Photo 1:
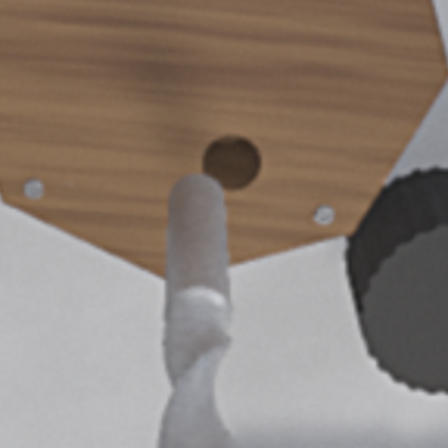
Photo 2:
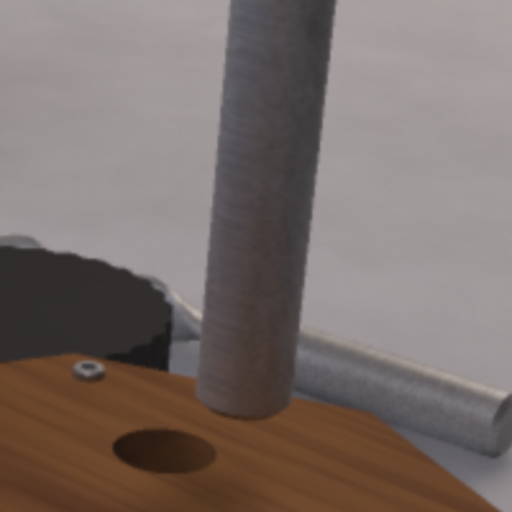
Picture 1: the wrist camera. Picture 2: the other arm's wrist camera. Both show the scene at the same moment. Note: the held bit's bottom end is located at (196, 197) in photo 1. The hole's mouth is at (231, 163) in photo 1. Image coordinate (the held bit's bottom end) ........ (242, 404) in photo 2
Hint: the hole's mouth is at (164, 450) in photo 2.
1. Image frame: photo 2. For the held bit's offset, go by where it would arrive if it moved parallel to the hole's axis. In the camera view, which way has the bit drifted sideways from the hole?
To the right

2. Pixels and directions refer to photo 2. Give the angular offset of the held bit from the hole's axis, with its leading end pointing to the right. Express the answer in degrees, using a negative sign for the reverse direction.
0

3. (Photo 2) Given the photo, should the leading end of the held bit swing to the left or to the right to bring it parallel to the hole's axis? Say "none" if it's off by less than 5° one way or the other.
none
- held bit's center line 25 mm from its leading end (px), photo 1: (197, 255)
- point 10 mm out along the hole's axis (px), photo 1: (233, 183)
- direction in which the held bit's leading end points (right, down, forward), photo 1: [0.09, -0.38, 0.92]
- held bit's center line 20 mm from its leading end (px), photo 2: (259, 235)
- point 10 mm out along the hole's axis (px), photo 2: (171, 370)
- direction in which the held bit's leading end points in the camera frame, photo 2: [-0.07, 0.86, 0.50]
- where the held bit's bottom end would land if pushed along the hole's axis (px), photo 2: (237, 457)
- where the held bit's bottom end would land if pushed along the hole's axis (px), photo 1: (196, 183)
